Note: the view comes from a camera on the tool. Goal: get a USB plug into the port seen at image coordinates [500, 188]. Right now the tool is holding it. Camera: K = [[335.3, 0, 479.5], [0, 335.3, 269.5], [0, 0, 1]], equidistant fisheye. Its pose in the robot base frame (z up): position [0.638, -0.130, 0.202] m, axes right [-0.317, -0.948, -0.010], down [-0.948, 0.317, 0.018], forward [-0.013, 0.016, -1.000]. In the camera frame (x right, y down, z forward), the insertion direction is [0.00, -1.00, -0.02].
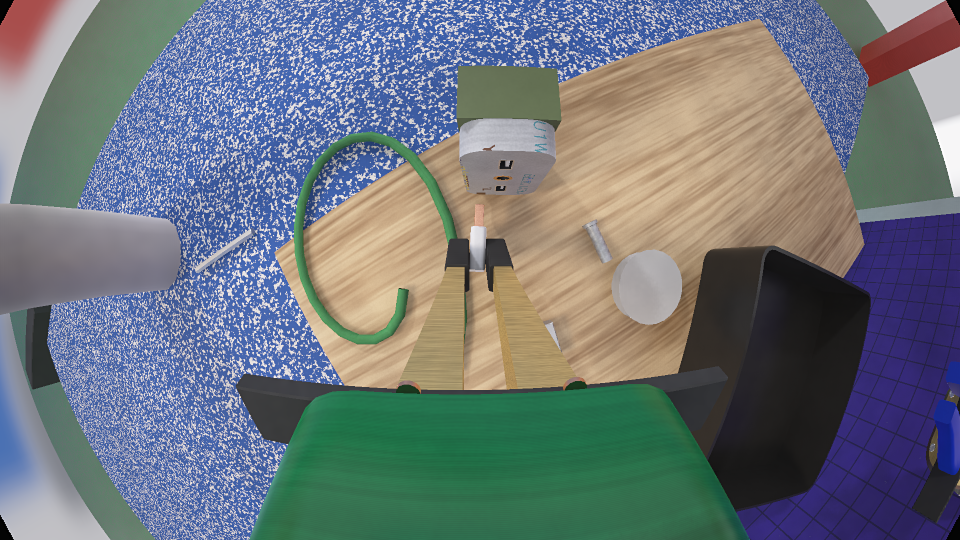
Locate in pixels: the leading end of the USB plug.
(479, 206)
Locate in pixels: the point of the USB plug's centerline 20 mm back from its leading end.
(477, 244)
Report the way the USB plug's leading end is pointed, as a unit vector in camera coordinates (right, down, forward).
[0.05, -1.00, 0.06]
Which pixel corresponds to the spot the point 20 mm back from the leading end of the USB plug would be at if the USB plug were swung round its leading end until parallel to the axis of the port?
(479, 244)
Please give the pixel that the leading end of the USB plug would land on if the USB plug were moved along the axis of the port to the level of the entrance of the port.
(479, 187)
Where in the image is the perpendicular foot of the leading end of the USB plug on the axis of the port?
(500, 207)
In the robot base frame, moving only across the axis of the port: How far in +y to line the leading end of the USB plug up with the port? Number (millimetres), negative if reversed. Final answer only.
-10.7
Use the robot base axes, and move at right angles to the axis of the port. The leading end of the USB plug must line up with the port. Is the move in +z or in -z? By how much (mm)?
Can't tell exactly from this view: somewhere between 6.0 mm -z and 4.0 mm +z. A closer look or another angle would help.
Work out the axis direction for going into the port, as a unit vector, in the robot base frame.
[0.95, -0.32, 0.00]
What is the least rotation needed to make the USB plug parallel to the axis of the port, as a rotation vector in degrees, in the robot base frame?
[-2, -4, 2]
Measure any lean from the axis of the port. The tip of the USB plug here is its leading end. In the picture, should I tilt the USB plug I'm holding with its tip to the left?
Yes
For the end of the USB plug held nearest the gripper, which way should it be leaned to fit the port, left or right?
right
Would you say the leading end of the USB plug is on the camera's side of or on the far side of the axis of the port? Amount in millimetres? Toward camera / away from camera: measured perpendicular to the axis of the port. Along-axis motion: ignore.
Hard to tell from this view: somewhere between 10.0 mm to the camera's side and 0.0 mm. I'd look again from closer, or from another side.
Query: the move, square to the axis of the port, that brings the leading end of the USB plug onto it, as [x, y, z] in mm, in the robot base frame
[-3.6, -10.7, -2.0]
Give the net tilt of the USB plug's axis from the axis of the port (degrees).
5
